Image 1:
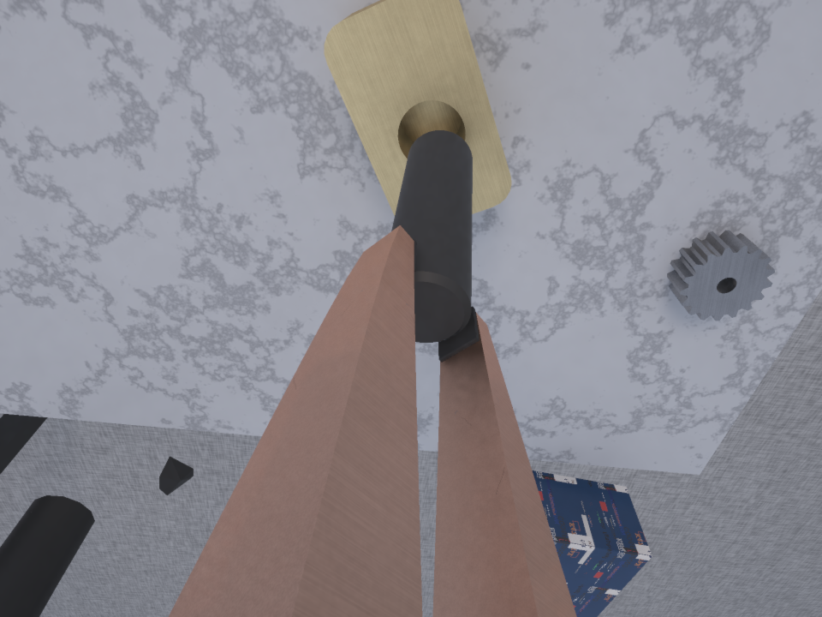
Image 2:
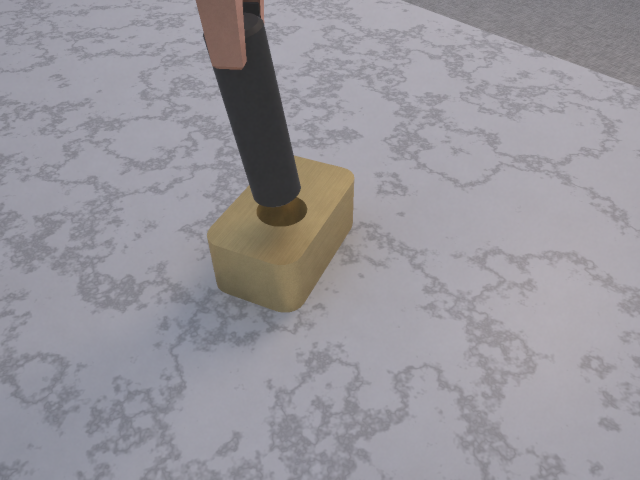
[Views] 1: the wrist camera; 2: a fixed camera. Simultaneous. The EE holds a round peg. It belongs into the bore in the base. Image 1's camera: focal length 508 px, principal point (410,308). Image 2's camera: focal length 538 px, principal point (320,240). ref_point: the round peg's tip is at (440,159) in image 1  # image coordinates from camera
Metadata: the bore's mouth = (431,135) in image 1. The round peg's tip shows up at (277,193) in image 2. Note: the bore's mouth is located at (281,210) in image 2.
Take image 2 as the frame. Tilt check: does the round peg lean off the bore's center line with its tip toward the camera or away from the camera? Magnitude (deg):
Away, 2°
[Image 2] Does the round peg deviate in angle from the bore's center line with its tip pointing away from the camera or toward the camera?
Away
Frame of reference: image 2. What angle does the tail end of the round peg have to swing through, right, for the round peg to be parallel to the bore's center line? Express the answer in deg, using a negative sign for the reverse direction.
8
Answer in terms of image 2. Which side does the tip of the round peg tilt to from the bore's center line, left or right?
Right
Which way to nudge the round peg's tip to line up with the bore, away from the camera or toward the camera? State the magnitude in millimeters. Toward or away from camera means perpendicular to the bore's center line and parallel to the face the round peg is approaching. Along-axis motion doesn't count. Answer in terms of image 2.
Away, 6.2 mm
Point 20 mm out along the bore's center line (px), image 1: (431,149)
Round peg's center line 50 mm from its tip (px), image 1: (433,222)
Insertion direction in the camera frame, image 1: [0.03, -0.57, 0.82]
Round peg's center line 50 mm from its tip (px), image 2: (257,118)
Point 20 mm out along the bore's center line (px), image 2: (279,183)
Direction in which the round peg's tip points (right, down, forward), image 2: [0.15, 0.70, 0.70]
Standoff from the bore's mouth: 17.5 mm
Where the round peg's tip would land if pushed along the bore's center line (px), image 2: (279,216)
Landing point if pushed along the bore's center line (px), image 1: (439,147)
